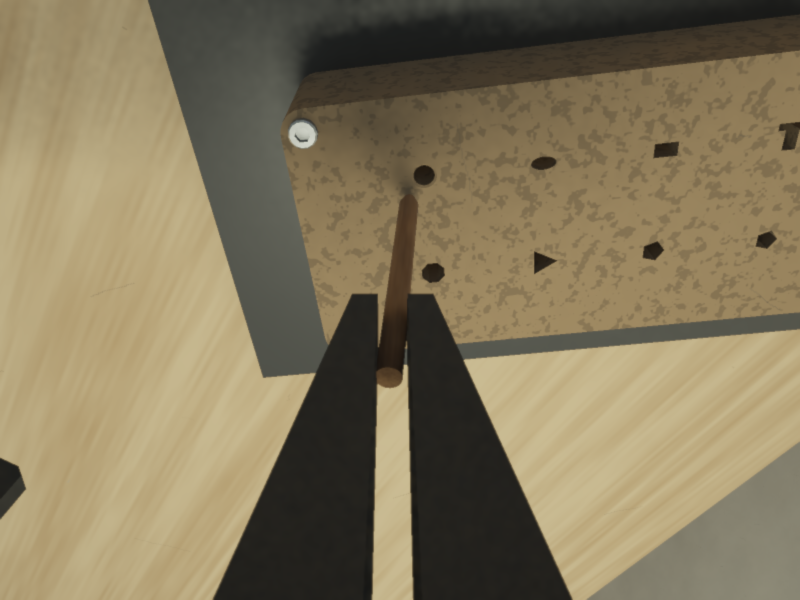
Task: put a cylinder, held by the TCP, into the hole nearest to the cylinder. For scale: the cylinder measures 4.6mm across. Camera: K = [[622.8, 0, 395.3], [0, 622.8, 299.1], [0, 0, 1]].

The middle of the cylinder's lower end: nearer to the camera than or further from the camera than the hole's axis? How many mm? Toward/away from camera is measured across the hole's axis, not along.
4.4 mm further
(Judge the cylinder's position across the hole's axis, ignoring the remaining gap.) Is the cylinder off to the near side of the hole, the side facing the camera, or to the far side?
far
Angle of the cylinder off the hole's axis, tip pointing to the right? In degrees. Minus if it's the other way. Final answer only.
5
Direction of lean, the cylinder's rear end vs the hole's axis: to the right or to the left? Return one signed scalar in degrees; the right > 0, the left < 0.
-5
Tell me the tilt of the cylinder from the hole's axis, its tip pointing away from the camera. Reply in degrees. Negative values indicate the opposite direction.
-2
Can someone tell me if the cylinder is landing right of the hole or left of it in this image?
It's landing left of it.
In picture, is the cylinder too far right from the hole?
No
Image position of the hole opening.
(424, 176)
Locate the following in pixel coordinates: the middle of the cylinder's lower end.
(409, 199)
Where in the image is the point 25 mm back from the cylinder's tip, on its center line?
(402, 254)
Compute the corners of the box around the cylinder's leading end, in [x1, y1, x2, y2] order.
[403, 194, 415, 205]
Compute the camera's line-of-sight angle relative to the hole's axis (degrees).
23
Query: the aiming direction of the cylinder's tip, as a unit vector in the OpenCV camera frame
[0.07, -0.59, 0.80]
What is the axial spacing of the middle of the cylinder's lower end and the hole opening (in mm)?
3.1
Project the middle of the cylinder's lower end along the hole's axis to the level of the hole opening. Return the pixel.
(409, 194)
